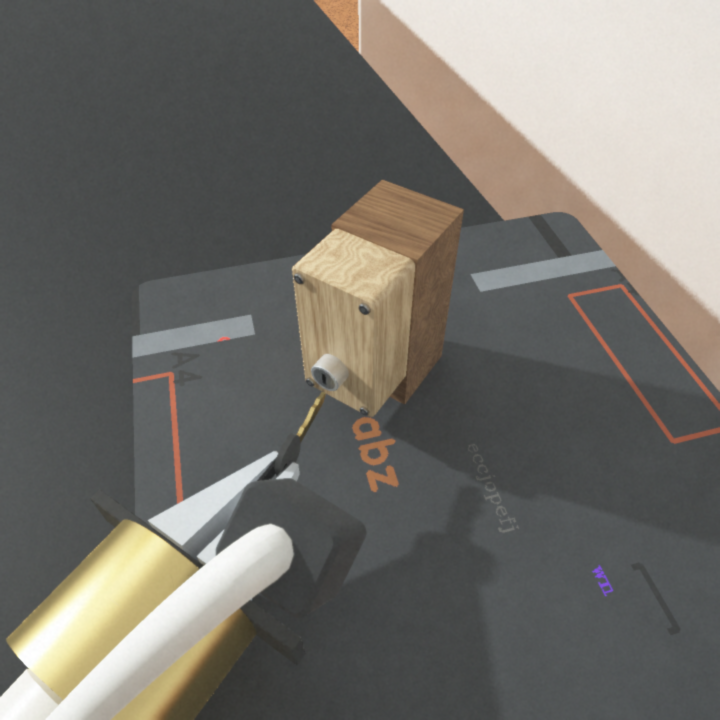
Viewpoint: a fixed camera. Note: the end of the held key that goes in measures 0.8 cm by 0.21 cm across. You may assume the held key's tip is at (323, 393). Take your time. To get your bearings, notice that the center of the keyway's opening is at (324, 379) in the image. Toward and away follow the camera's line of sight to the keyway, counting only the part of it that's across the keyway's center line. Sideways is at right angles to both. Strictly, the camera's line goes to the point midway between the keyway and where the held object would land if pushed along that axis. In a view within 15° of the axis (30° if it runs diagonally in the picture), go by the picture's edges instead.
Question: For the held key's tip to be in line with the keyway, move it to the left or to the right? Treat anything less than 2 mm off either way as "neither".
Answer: left

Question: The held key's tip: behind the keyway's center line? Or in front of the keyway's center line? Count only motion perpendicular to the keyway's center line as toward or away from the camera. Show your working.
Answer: Tip at (323, 393), keyway at (324, 379)
Gap along the axis ≈ 3.7 mm
Pushed straight in, it lands at (327, 389)
Its miss has a component of 5.1 px away from the viewer
Scale that way ≈ 0.9 px/mm
Offset = 5.1 / 0.9 = 5.7 mm
Answer: behind

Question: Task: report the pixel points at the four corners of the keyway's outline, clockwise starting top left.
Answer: (321, 373), (325, 375), (326, 385), (322, 383)

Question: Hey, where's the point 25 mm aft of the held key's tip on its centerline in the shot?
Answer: (302, 430)

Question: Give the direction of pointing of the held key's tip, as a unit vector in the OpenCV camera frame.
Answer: [0.38, -0.71, 0.60]
